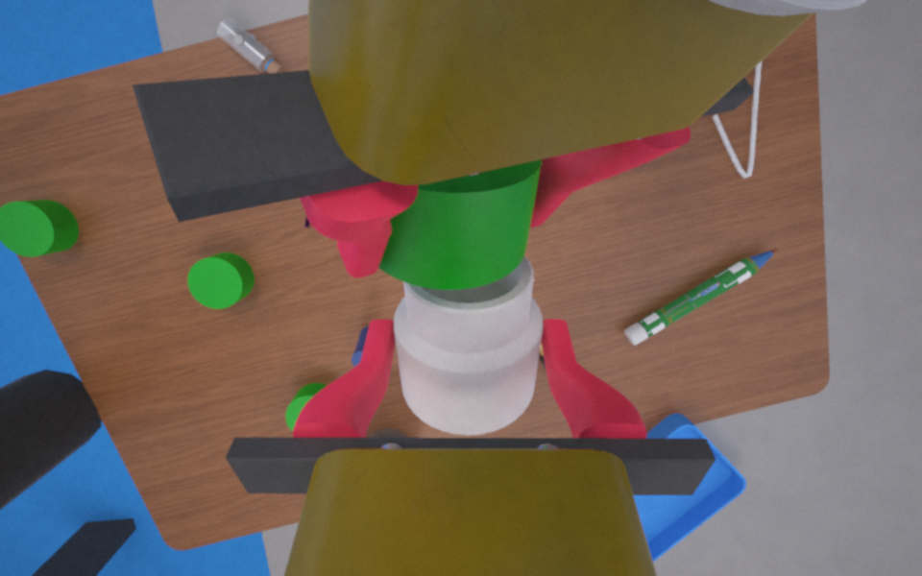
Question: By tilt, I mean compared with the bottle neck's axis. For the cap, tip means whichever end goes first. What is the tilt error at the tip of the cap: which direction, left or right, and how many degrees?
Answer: Left, 3°
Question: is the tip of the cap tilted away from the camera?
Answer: yes
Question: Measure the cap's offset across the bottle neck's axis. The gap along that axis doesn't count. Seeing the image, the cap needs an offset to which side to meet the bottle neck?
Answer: The right
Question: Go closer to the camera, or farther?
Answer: Farther.
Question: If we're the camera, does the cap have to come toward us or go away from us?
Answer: away from us
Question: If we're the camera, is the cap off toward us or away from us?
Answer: toward us
